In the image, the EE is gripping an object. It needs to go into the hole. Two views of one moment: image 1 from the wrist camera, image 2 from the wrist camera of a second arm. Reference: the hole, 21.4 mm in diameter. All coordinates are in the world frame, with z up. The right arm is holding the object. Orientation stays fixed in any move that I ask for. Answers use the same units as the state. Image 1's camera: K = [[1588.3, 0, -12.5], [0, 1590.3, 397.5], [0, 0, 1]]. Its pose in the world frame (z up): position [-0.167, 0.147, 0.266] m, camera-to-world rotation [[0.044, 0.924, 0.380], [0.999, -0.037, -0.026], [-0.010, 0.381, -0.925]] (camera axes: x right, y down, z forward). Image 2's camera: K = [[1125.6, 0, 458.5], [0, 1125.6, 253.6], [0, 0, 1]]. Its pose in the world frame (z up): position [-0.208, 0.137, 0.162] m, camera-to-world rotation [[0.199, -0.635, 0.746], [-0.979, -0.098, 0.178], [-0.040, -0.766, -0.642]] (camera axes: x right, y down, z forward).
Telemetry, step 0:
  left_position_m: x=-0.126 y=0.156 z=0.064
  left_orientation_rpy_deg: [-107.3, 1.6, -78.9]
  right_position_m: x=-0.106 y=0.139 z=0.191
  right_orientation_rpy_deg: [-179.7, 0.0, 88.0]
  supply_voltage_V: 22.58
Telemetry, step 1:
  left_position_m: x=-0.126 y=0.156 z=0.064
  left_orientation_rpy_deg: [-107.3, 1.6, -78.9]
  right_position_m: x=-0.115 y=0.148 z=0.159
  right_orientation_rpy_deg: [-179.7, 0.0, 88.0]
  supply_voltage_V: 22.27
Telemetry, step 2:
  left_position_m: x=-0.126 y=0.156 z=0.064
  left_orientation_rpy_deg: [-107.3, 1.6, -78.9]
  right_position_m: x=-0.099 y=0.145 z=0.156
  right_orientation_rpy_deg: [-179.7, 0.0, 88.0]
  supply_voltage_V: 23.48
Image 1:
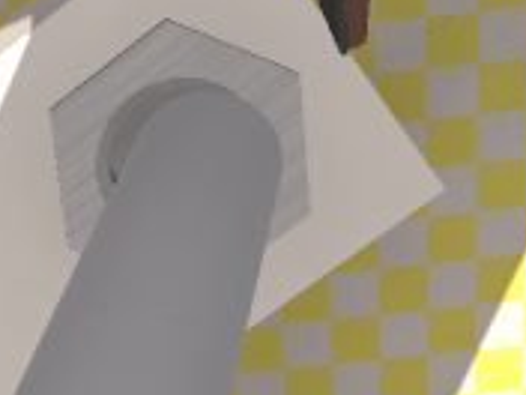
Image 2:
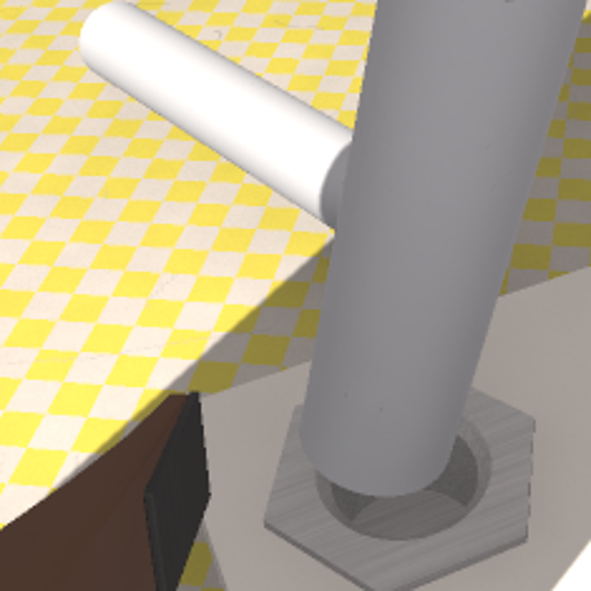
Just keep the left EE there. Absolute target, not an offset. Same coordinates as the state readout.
x=-0.126 y=0.156 z=0.064
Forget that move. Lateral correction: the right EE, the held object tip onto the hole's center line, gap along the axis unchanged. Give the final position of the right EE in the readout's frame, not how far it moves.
x=-0.097 y=0.142 z=0.156
